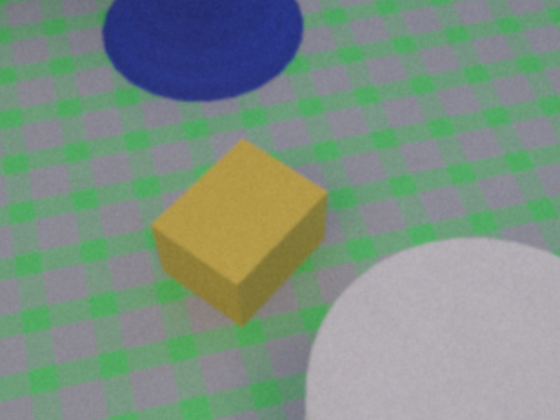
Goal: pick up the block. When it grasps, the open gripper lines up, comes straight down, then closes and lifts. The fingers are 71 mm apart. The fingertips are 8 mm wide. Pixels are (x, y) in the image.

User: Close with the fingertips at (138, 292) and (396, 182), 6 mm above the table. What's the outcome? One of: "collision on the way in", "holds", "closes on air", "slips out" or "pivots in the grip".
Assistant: holds
